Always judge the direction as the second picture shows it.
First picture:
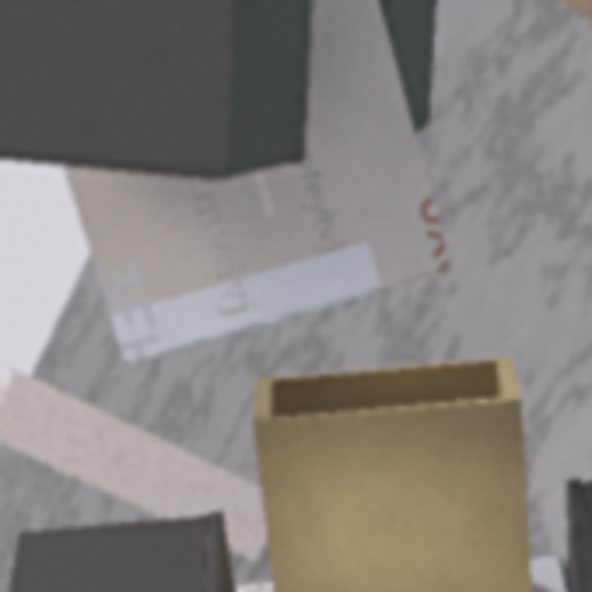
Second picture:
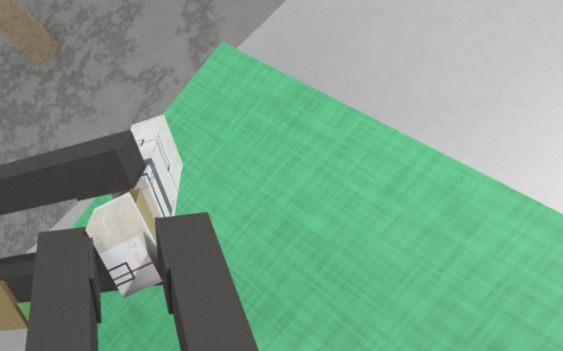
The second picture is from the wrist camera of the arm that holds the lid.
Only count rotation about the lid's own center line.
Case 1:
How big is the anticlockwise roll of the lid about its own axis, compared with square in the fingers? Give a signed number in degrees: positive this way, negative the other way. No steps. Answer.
21
